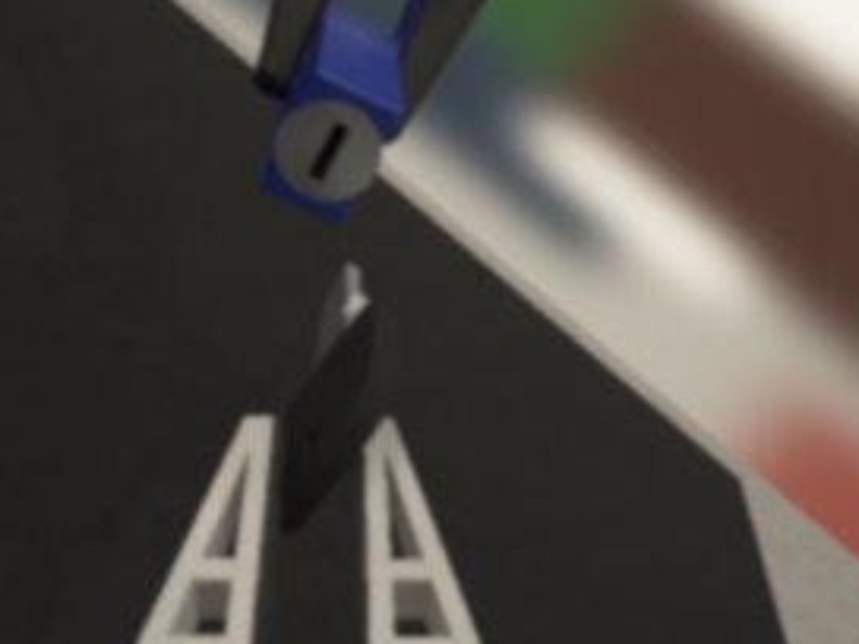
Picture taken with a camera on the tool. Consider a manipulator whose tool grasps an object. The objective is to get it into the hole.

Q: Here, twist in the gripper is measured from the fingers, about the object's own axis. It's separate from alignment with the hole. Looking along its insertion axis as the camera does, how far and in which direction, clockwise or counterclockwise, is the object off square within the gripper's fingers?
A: It's 32° clockwise off square in the fingers.

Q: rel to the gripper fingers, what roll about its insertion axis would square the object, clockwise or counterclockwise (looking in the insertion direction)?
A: counterclockwise

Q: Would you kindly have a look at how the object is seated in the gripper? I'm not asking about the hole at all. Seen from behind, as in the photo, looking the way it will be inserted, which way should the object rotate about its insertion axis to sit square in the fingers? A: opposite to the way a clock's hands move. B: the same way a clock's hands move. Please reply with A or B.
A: A

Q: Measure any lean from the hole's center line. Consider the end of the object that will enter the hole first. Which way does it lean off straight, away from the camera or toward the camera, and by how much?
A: Away from the camera, 7°

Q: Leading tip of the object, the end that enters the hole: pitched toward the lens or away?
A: Away

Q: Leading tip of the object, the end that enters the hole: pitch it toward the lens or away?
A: Toward the lens

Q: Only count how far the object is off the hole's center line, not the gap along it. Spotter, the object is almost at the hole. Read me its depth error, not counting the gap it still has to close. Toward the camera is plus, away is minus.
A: -15 mm

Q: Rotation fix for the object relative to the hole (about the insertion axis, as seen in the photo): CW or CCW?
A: CCW

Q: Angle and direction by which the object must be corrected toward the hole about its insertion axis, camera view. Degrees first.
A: 6° counterclockwise

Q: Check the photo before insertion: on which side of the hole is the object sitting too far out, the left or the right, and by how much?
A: The right, 4 mm

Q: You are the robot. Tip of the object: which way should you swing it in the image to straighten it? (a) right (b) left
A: b

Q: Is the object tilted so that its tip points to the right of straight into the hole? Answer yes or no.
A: yes

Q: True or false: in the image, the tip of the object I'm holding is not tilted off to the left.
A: True
